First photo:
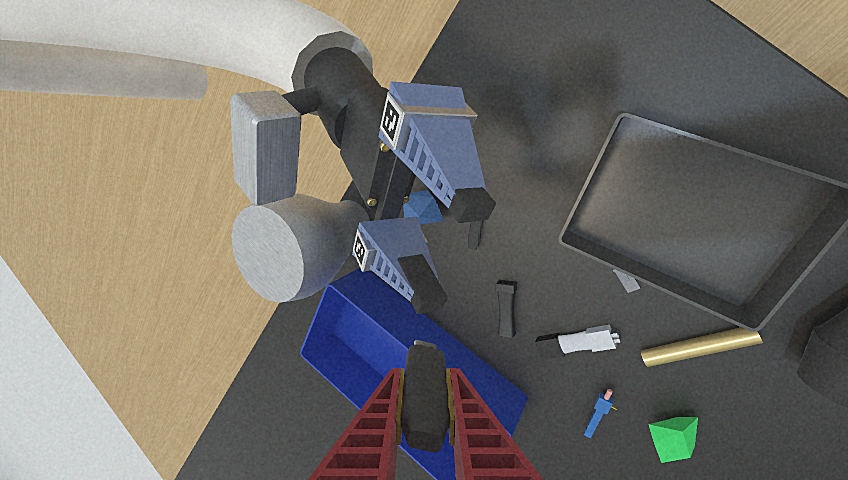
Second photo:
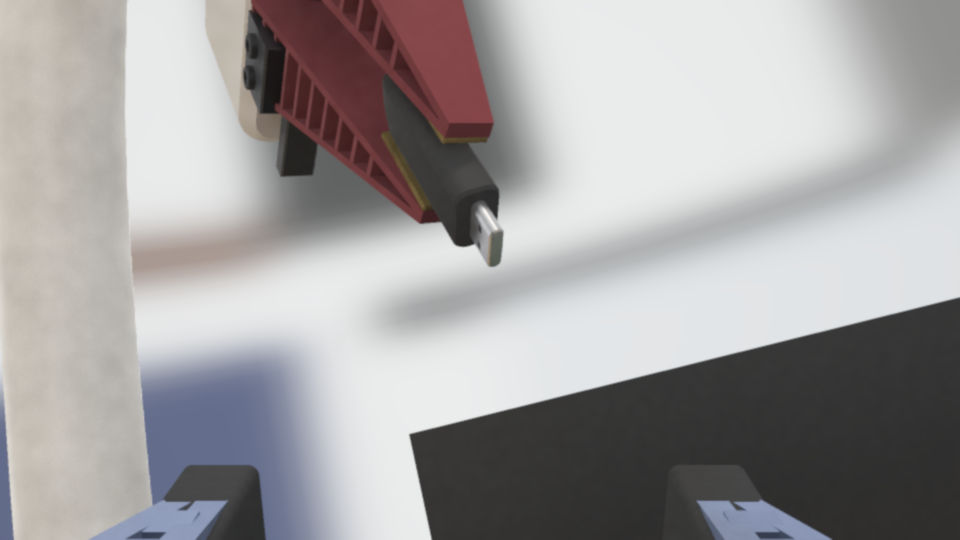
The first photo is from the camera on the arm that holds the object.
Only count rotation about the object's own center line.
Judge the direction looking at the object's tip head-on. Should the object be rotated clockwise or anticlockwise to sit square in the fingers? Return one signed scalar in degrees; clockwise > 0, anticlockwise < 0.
15
